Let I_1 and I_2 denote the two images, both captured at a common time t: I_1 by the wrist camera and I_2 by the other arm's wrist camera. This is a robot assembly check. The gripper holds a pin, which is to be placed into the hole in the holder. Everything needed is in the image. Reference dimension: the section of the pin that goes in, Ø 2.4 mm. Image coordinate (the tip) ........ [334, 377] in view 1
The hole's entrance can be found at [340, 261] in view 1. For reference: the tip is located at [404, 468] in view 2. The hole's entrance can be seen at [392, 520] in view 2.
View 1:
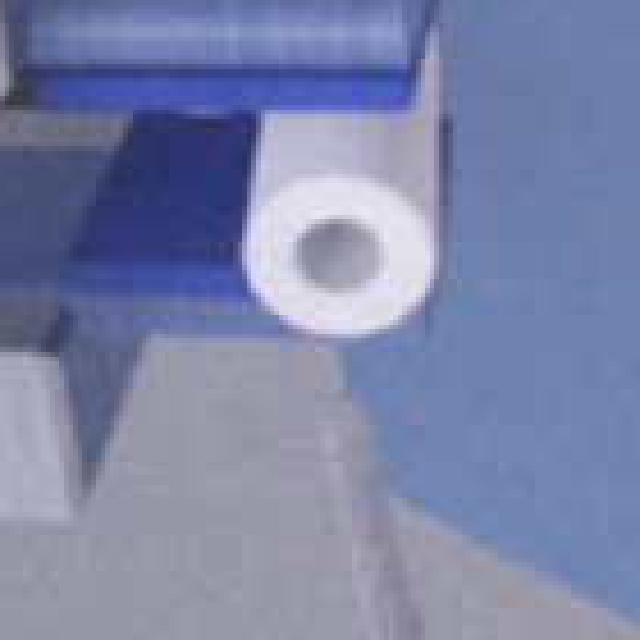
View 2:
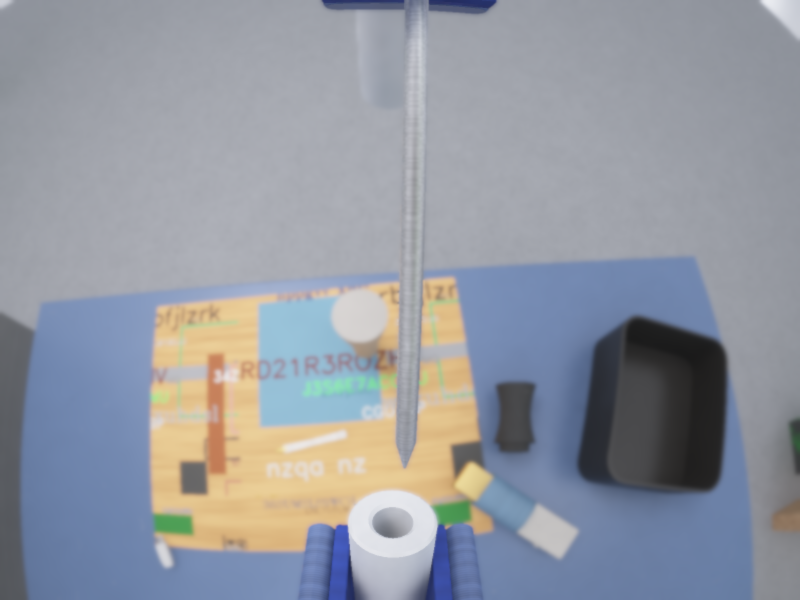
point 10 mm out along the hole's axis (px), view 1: [333, 361]
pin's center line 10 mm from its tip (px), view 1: [361, 491]
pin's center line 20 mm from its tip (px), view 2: [410, 297]
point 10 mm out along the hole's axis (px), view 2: [394, 467]
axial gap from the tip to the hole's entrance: 10.0 mm
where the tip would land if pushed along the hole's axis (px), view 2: [401, 520]
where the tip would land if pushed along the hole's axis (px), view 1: [340, 277]
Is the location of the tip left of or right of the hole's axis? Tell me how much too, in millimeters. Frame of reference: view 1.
0.1 mm right
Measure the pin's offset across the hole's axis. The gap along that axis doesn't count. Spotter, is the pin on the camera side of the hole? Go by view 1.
No
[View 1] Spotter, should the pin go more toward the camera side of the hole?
Yes
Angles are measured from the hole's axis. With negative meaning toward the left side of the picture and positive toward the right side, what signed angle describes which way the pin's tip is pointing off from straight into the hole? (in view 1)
-10°
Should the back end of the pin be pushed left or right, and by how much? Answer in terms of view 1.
Left, 10°
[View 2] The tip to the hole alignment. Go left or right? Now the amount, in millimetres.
1.2 mm left
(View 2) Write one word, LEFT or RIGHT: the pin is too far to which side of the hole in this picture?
RIGHT
